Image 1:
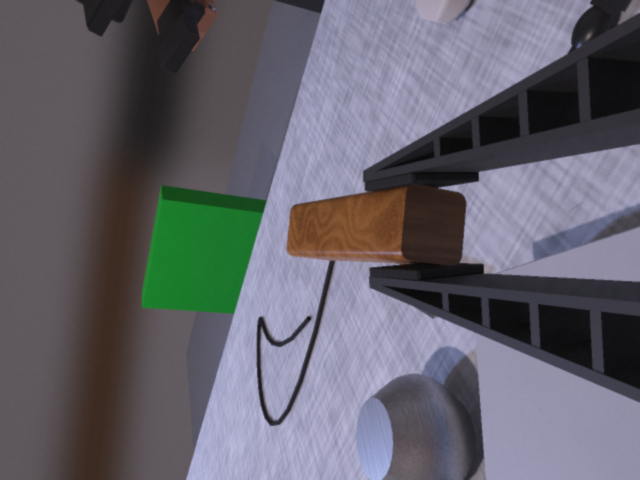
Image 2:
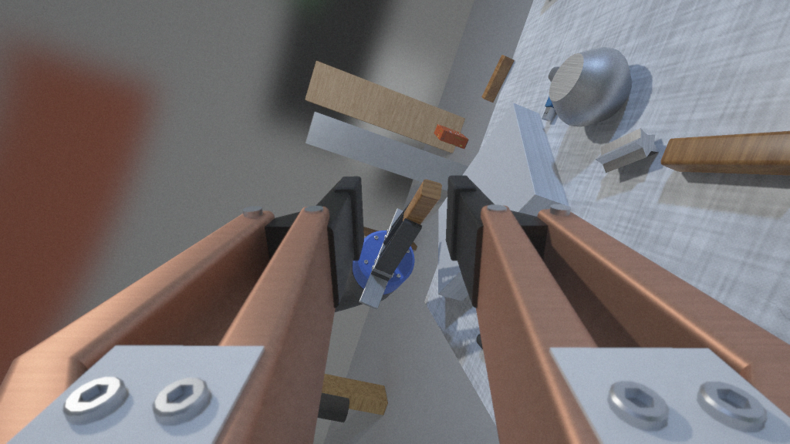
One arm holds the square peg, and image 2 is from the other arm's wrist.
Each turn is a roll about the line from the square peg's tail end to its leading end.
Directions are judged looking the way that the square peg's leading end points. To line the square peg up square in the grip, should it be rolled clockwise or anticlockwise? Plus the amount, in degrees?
10° anticlockwise
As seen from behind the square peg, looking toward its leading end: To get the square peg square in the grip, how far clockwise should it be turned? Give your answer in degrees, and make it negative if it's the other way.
-10
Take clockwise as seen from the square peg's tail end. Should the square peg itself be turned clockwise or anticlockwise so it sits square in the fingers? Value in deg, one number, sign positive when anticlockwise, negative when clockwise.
10
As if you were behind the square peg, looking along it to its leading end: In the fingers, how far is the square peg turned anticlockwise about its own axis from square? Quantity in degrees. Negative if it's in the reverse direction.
-10
